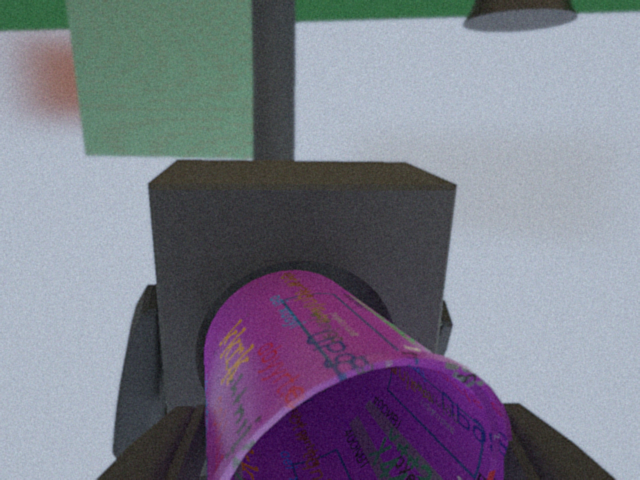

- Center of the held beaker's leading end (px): (285, 344)
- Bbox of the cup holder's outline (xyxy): [195, 261, 395, 437]
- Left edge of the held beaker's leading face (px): (205, 366)
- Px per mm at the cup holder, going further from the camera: 3.2
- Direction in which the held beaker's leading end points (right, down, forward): [-0.33, -0.29, 0.90]
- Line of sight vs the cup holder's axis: 32 degrees
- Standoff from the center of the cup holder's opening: 4.3 mm
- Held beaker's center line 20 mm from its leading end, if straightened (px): (291, 392)
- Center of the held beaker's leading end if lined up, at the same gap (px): (299, 363)
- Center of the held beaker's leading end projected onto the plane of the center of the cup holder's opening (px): (284, 336)
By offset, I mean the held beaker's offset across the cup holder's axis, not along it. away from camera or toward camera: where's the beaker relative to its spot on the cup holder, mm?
toward camera, 6.4 mm
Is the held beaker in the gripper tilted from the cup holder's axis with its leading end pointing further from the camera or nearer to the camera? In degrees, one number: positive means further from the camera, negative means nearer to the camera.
-2
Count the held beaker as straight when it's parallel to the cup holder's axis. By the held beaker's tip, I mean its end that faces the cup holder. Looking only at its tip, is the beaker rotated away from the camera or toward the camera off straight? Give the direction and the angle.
Toward the camera, 2°
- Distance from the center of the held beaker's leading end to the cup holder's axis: 7.1 mm
